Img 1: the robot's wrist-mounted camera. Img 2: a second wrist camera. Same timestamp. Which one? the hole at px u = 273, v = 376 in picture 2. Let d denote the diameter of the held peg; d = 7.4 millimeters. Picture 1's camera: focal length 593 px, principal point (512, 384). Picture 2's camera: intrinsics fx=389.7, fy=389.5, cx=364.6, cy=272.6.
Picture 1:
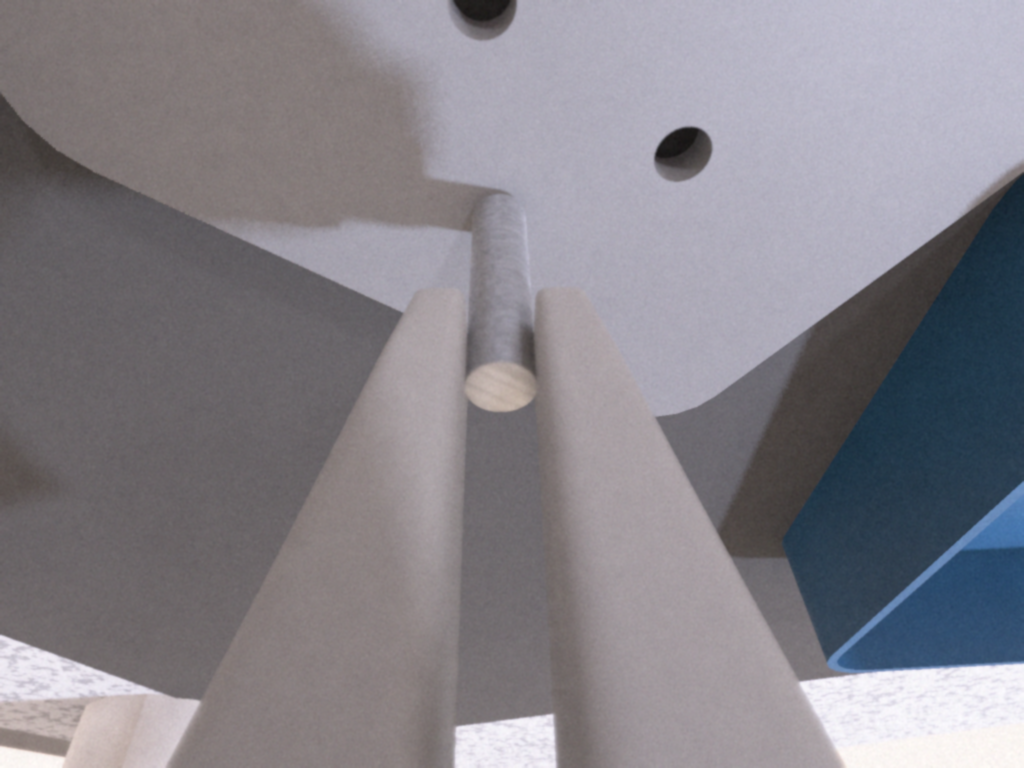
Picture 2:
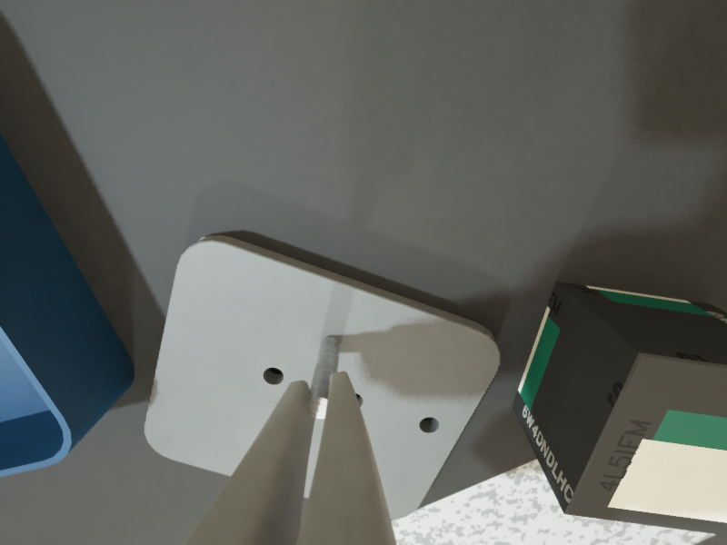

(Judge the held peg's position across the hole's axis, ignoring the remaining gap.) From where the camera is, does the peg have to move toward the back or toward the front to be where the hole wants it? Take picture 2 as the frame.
back

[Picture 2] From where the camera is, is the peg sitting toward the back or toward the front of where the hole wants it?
front

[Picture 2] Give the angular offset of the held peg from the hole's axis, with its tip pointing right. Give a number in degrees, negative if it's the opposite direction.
-1.4

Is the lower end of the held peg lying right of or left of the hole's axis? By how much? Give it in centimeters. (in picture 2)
Right, 1.61 cm

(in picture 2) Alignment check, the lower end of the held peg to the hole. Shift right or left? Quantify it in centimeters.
Left, 1.61 cm
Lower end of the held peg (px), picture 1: (499, 218)
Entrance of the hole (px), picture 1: (682, 155)
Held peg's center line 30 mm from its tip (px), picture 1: (500, 372)
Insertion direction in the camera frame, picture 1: [-0.04, -0.74, 0.67]
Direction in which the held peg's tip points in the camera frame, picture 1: [-0.02, -0.73, 0.68]
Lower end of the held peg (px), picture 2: (329, 346)
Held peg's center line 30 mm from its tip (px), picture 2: (320, 403)
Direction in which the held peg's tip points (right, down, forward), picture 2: [0.00, -0.36, 0.93]
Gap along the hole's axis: 0.12 cm
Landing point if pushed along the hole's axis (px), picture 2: (330, 344)
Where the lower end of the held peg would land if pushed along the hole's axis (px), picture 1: (498, 213)

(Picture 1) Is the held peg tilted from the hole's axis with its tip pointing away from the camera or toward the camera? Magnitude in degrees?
Away, 1.1°

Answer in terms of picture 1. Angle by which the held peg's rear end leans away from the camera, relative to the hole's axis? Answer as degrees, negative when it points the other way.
-1.1
